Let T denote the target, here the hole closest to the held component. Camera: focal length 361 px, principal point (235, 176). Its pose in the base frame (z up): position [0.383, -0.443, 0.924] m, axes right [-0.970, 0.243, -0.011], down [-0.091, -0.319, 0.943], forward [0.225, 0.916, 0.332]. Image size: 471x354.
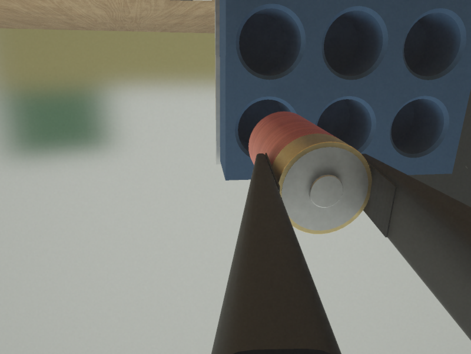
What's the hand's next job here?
It's lined up and straight, so push it straight in.
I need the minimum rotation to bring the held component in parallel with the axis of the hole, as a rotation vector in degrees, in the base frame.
[0, 0, 0]
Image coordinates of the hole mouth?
(267, 129)
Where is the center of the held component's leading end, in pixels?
(281, 145)
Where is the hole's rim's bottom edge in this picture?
(266, 158)
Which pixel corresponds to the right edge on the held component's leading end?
(314, 144)
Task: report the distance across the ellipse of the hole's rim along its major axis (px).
60
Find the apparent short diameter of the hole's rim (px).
56
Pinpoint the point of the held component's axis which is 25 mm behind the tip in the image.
(295, 159)
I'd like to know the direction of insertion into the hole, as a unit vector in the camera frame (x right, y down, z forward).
[-0.12, -0.33, 0.94]
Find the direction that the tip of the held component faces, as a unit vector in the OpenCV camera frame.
[-0.12, -0.33, 0.94]
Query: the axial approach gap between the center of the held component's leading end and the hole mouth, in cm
3.65
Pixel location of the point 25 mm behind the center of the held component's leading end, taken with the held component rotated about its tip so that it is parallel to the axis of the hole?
(295, 159)
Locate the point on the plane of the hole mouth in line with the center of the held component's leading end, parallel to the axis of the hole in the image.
(266, 129)
